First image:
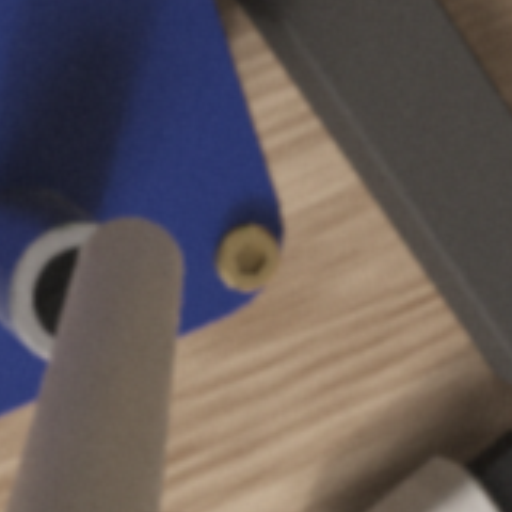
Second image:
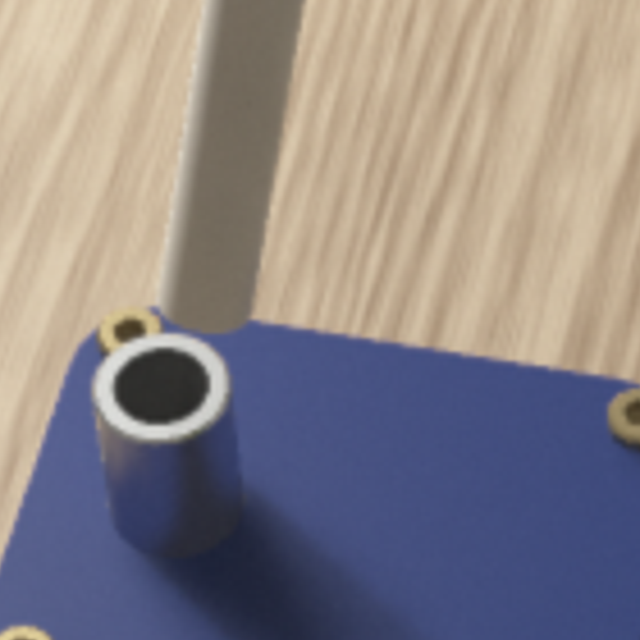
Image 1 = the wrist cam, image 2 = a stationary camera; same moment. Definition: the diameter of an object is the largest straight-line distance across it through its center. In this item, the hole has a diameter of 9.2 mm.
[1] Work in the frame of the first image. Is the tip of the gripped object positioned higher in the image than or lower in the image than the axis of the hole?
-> higher
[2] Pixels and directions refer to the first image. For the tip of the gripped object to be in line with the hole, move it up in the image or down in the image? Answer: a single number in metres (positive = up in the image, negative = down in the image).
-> -0.006
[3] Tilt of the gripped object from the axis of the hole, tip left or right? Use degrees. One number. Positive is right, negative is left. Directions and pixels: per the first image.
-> 21
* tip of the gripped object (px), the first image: (130, 269)
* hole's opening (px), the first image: (80, 295)
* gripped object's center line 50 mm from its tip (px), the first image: (96, 444)
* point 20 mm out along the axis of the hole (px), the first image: (152, 349)
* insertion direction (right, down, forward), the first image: [-0.36, -0.20, 0.91]
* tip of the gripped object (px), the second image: (204, 305)
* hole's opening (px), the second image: (161, 386)
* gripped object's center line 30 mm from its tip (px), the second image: (250, 27)
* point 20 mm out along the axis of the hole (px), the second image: (144, 254)
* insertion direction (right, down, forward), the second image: [-0.02, 0.63, 0.78]
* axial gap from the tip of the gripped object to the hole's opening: 0.016 m
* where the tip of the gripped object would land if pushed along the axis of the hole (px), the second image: (216, 407)
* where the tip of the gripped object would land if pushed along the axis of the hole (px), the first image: (75, 231)
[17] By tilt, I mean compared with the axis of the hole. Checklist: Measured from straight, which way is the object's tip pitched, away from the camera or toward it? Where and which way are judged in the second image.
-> The tip is pitched 16° toward the camera.
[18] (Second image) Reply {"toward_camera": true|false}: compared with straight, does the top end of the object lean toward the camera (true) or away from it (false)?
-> {"toward_camera": false}
